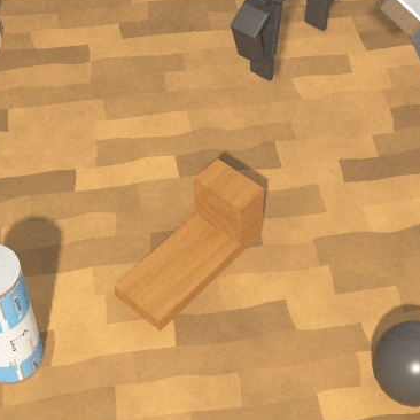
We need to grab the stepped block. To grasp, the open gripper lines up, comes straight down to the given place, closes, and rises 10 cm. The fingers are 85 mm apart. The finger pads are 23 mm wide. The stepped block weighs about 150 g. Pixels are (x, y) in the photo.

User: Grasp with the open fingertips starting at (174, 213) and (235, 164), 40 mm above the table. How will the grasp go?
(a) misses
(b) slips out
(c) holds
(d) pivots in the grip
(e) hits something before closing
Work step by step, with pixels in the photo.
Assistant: Way in: clear.
The fingers overlap it by 30 mm from their tips.
Width at the pads: 33 mm
Once gripped, the pads press on it head-on.
Weight: about 150 g
Center of mass: (206, 234), 42 mm horizontally from the middle of where it's gripped
The pads can hold that.
Answer: c
